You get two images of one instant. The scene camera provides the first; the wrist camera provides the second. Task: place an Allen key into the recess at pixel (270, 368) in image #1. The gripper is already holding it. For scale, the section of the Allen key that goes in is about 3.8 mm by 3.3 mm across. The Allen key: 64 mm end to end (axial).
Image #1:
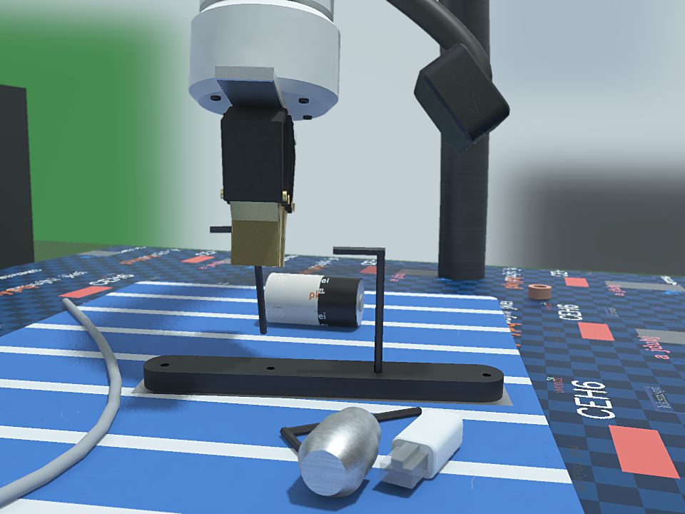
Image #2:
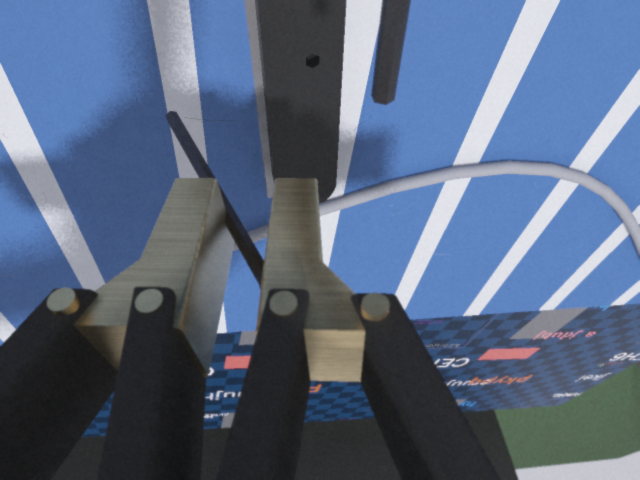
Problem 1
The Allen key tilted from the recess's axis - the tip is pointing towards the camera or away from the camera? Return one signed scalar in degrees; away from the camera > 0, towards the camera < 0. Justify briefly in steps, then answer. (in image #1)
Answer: If it were straight, the Allen key would be seen about 71° from end-on
It's seen about 54° from end-on
Its back end leans 71 - 54 = 17° towards the camera, so its tip points away from the camera
So: +17

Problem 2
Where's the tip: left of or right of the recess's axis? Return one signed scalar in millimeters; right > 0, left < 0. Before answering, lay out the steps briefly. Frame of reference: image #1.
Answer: Tip at (263, 333), recess at (270, 368)
Gap along the axis ≈ 3.5 mm
Pushed straight in, it lands at (263, 339)
Its miss has a component of 6.6 px left
Scale that way ≈ 2.0 px/mm
Offset = 6.6 / 2.0 = 3.3 mm
So: -3.3

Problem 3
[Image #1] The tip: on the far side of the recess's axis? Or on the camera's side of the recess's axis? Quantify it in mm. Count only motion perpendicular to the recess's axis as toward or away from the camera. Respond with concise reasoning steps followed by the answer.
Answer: Image #1: tip at (263, 333), recess at (270, 368)
Image #2: tip at (171, 115), recess at (312, 61)
Let g be the gap along the axis, d the offset away from image #1's camera, and s the offset to the right in image #1
s ≈ -3.3 mm
In image #1 it looks 18.6 mm out along the axis: 0.93 g + 0.37 d = 18.6
In image #2 it looks -42.0 mm across the axis (right is positive): -0.99 d + 0.13 s = -42.0
Solving: g = 3.3 mm, d = 42.0 mm
So: 42.0 mm to the far side

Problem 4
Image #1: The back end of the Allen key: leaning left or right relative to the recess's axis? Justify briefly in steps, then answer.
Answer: Tip at (263, 333)
30 mm back along its center line: (259, 285)
If it were straight, that would be at (263, 278)
The difference has a component of 3.3 px left
At about 1.95 px/mm, that's 3.3 / 1.95 = 1.7 mm
Its back end leans asin(1.7 / 30) = 3° that way, so its tip points right
So: left
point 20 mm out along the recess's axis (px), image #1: (270, 327)
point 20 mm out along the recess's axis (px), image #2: (327, 105)
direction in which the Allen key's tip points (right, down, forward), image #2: [-0.49, -0.70, 0.52]
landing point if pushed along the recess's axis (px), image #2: (171, 107)

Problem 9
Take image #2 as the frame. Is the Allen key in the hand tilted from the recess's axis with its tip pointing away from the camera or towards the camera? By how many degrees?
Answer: 1 degree towards

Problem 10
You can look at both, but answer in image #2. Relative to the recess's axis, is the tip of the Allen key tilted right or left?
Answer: left

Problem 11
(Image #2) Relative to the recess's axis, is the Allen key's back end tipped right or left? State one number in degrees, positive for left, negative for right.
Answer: -18
